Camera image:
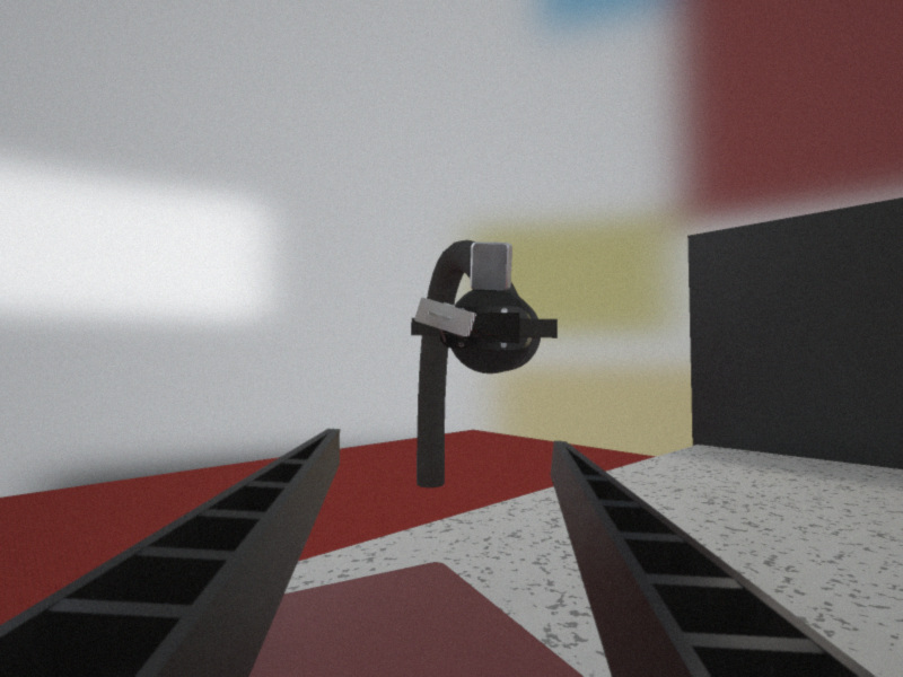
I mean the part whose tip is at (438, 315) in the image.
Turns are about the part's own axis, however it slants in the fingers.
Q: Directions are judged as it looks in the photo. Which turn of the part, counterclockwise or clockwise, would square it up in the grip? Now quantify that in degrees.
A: 17° counterclockwise
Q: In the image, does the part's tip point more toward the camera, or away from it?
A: toward
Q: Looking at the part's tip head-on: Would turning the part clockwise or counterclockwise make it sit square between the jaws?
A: counterclockwise
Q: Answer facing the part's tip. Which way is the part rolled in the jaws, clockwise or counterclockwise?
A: clockwise
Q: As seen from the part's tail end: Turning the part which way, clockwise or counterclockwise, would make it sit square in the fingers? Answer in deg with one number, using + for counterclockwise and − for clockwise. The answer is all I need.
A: -17
